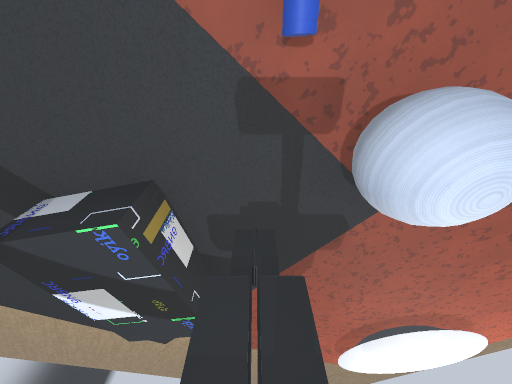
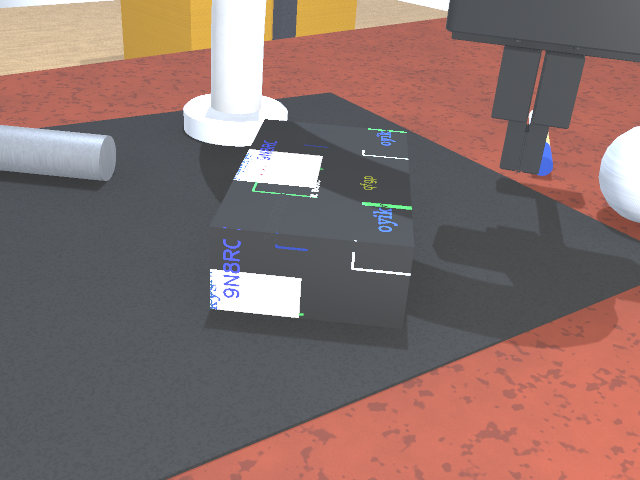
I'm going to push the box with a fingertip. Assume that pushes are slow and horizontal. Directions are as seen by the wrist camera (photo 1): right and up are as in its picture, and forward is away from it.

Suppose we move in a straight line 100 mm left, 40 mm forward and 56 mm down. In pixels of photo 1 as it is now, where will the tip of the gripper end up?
[138, 291]

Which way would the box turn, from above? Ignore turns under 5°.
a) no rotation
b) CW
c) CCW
a
